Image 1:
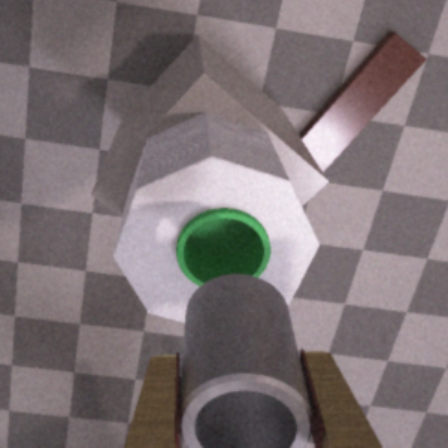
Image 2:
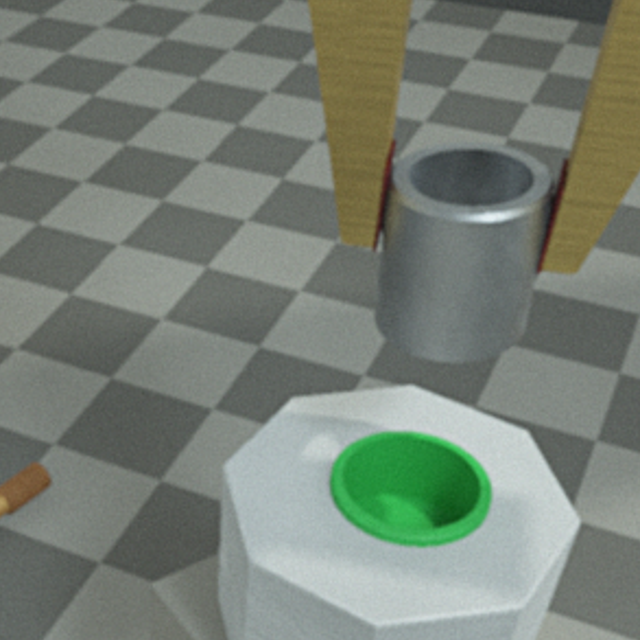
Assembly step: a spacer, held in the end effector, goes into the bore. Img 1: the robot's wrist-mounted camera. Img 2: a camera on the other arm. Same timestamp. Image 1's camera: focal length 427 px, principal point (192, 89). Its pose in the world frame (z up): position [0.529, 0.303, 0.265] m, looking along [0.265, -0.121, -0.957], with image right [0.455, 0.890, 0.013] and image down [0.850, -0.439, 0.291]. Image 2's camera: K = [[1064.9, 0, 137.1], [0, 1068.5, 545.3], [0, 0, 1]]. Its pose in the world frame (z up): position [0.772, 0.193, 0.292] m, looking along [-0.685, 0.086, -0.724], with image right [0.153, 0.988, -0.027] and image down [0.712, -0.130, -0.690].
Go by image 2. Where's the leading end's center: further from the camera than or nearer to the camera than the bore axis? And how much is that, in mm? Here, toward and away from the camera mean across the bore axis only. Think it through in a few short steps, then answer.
Image 2: leading end at (449, 318), bore at (411, 480)
Image 1: leading end at (237, 317), bore at (223, 253)
Let g be the gap along the axis, d the offset away from image 2's camera, and s the offset to the right in image 2
s ≈ 0.5 mm
In image 2 it looks 30.6 mm out along the axis: 0.75 g + 0.67 d = 30.6
In image 1 it looks 15.8 mm out along the axis: 0.62 g - 0.78 d + 0.1 s = 15.8
Solving: g = 34.4 mm, d = 7.2 mm
=> 7.2 mm further
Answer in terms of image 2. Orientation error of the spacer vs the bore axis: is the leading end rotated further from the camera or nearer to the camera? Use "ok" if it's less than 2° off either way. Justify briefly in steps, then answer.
If it were straight, the spacer would be seen about 57° from end-on
It's seen about 57° from end-on
Its tail end leans 57 - 57 = 0°
=> ok
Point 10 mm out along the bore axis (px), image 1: (226, 273)
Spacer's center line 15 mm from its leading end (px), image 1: (241, 369)
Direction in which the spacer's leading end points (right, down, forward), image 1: [0.04, -0.29, 0.96]
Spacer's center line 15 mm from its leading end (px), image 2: (460, 246)
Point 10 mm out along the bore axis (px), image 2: (419, 443)
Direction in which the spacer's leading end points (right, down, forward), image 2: [0.08, 0.70, 0.71]
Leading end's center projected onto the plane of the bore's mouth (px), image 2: (418, 458)
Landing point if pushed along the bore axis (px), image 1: (225, 235)
